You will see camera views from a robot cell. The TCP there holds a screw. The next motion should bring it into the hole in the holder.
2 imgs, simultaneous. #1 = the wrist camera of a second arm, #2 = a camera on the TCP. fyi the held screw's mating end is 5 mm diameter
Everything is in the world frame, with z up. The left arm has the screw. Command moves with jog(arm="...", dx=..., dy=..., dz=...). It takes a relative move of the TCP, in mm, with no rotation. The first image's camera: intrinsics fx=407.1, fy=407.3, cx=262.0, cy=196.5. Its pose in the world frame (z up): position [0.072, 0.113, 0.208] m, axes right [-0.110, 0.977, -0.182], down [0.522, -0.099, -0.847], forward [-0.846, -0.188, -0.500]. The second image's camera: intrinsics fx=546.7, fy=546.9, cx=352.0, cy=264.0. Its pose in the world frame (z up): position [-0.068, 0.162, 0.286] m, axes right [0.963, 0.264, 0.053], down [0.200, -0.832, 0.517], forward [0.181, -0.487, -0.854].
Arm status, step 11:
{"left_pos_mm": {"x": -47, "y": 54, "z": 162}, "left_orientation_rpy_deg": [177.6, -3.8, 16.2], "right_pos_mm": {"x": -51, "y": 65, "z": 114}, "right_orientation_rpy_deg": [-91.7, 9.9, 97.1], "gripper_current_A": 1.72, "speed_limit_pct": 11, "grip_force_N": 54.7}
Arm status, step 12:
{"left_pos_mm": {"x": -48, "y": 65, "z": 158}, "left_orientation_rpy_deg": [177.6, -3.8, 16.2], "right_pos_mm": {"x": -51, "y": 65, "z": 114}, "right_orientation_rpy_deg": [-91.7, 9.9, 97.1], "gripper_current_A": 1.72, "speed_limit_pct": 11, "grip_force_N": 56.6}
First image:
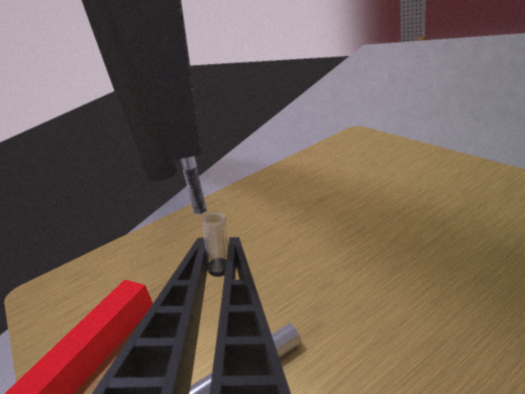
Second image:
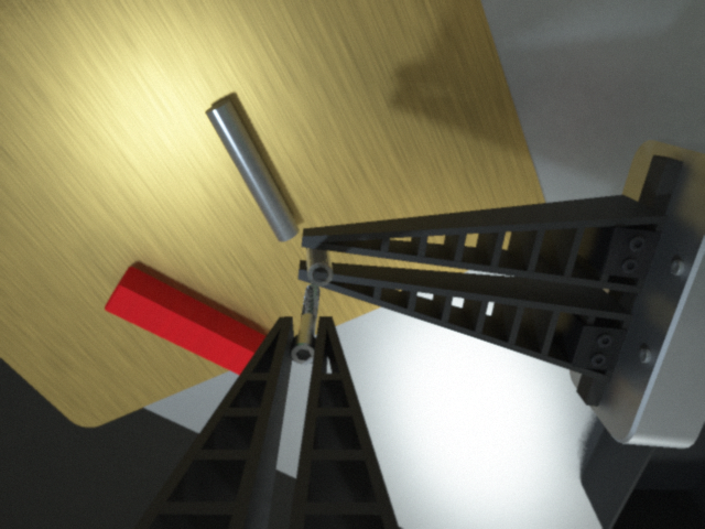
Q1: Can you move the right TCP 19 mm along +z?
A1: jog(arm="right", dx=0, dy=0, dz=19)
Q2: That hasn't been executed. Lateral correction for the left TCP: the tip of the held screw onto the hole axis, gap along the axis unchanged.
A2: jog(arm="left", dx=1, dy=5, dz=-1)
